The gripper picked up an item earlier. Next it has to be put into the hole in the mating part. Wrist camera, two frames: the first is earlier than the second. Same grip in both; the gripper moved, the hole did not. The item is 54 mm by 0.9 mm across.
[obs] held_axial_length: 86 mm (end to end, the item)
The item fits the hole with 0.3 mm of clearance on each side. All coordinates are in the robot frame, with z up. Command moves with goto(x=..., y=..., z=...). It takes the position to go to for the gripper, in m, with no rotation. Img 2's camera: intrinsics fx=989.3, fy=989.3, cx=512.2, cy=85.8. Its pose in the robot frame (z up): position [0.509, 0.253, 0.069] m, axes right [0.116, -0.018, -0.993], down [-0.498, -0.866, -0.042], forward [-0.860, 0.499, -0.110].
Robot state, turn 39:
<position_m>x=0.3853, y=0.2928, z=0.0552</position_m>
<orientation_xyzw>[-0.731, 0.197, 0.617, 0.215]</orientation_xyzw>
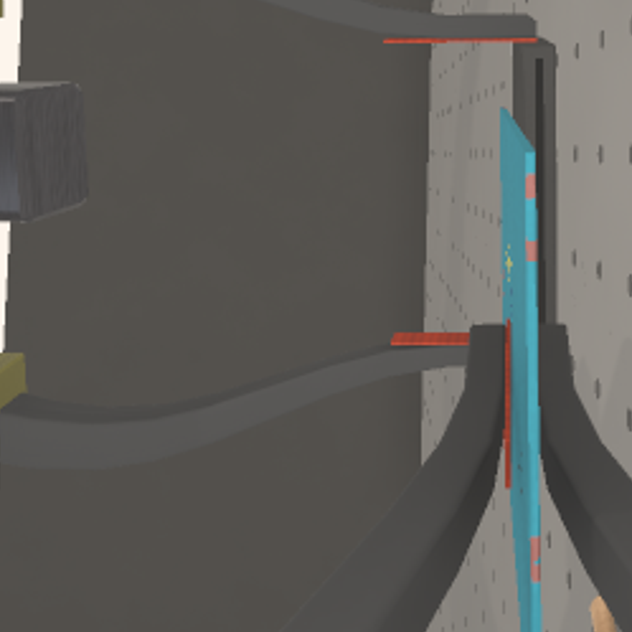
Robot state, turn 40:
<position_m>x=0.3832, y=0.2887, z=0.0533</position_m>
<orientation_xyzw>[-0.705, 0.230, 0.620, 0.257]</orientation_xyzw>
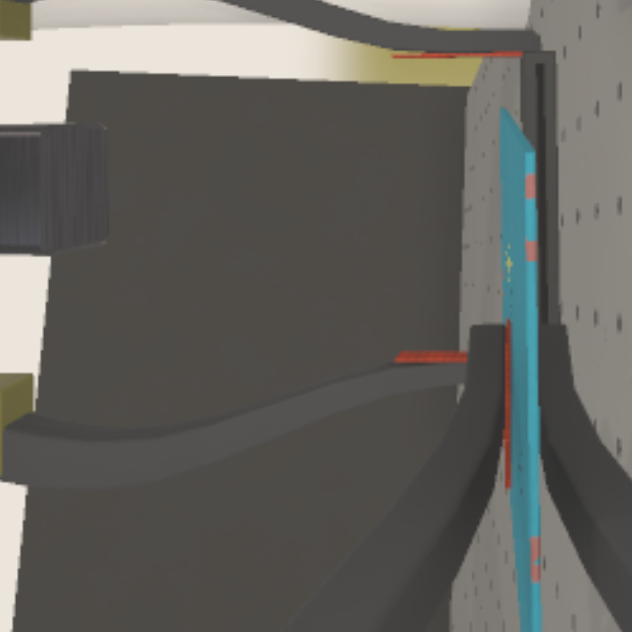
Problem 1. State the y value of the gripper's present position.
0.2887 m
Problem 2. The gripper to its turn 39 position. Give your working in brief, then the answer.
Now at x=0.3832, y=0.2887, z=0.0533
Move by x=0.0021, y=0.0041, z=0.0019
x: 0.3832 + 0.0021 = 0.3853
y: 0.2887 + 0.0041 = 0.2928
z: 0.0533 + 0.0019 = 0.0552
Final answer: goto(x=0.3853, y=0.2928, z=0.0552)
